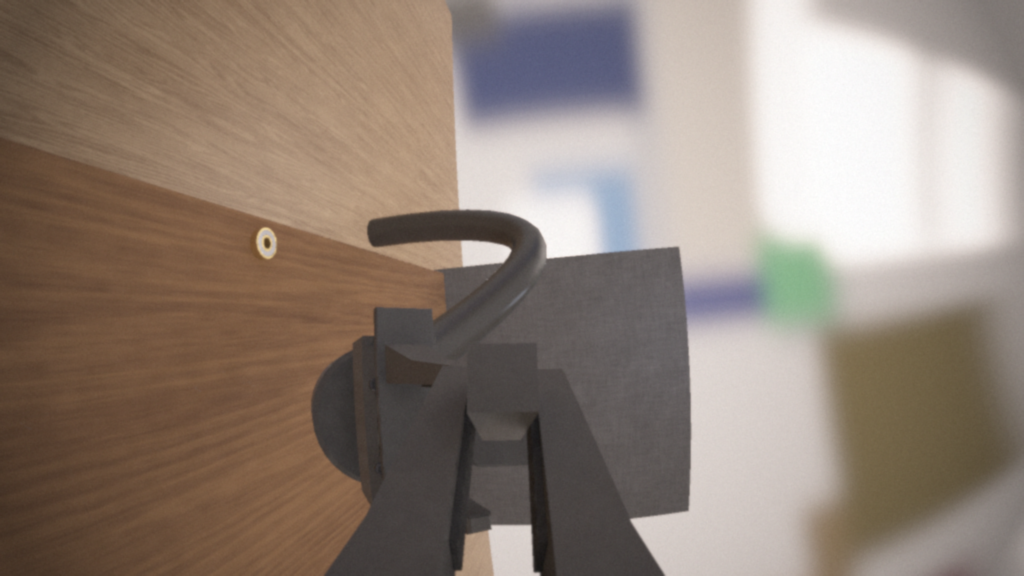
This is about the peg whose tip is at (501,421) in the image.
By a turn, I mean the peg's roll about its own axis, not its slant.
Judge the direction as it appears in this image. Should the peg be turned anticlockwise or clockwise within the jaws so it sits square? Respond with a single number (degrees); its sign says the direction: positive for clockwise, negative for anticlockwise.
2
